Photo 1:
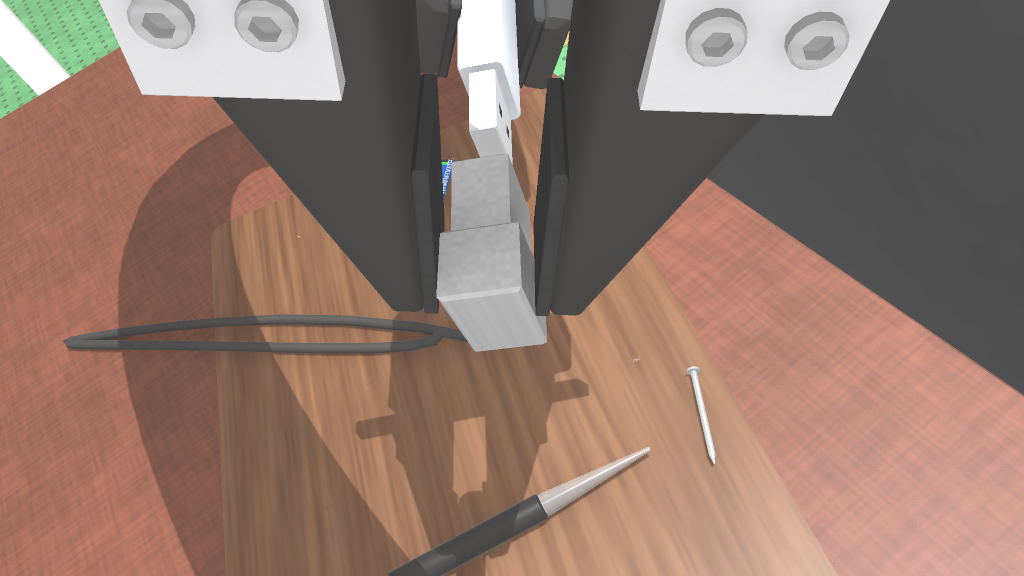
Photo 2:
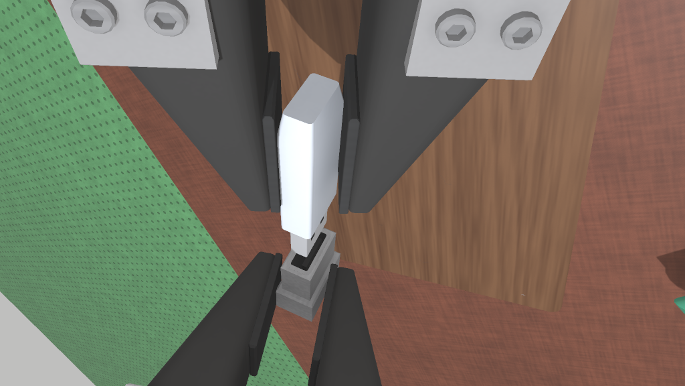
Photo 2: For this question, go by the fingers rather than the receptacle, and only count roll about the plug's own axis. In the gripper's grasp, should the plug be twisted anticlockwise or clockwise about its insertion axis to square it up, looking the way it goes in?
Anticlockwise
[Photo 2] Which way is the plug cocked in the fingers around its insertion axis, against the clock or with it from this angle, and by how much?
With the clock, 25°
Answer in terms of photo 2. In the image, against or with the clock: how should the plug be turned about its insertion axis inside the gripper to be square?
against the clock
